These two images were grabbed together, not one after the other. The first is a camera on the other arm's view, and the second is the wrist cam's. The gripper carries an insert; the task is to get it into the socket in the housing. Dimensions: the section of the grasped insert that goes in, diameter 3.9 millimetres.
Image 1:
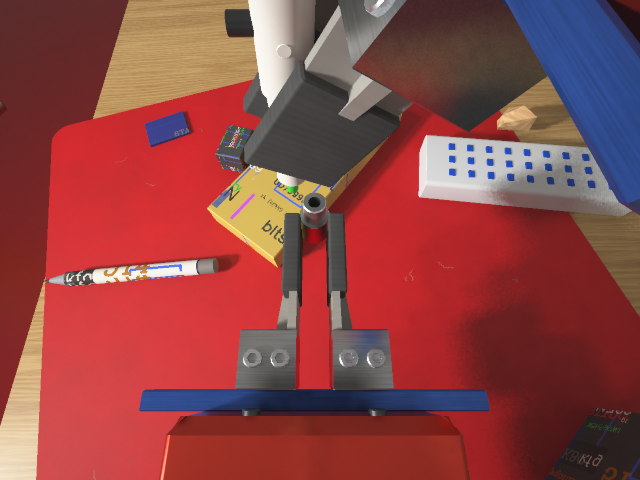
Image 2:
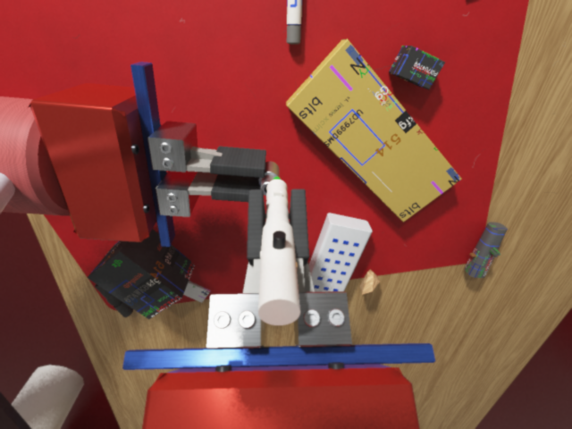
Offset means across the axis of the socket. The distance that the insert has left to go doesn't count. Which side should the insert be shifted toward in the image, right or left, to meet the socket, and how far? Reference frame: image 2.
Left, 4.2 mm
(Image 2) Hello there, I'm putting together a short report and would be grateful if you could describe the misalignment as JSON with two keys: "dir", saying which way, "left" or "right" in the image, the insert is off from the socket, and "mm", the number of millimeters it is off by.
{"dir": "right", "mm": 4.2}
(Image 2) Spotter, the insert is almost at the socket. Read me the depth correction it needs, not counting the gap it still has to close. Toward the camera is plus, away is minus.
-7.4 mm
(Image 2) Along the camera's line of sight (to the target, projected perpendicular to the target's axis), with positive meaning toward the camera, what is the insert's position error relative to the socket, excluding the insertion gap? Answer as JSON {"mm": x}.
{"mm": 7.4}
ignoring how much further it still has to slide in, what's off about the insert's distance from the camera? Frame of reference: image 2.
it's too close
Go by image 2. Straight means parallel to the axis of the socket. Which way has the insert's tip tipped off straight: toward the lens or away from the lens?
Toward the lens, by 1.7°.
